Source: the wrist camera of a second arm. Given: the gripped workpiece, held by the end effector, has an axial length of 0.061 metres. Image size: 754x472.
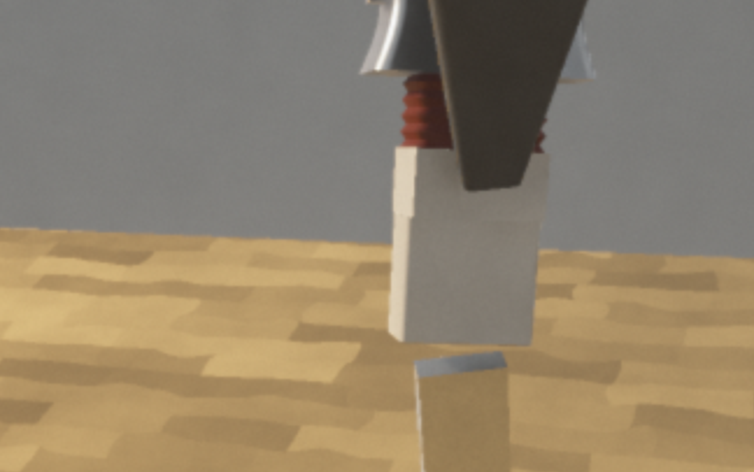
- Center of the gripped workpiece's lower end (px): (458, 339)
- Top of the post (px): (460, 364)
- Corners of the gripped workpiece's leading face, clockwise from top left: (387, 332), (512, 335), (533, 347), (400, 343)
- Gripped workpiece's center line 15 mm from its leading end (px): (464, 244)
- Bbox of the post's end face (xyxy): [413, 350, 508, 377]
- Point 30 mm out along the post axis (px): (452, 188)
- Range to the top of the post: 21.4 cm
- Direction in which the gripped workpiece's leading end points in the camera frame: [-0.04, 0.98, 0.18]
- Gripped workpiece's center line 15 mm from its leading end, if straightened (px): (454, 252)
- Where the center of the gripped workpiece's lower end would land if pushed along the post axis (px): (459, 364)

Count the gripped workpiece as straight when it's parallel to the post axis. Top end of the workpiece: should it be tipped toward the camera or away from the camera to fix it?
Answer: toward

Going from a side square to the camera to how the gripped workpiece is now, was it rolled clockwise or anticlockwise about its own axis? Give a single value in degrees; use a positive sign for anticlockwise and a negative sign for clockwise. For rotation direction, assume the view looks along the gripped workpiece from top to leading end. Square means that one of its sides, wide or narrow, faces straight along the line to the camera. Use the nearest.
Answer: +13

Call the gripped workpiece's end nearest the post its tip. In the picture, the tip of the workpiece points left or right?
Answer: left

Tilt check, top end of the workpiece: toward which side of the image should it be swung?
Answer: Left
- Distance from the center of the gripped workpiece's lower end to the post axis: 0 mm
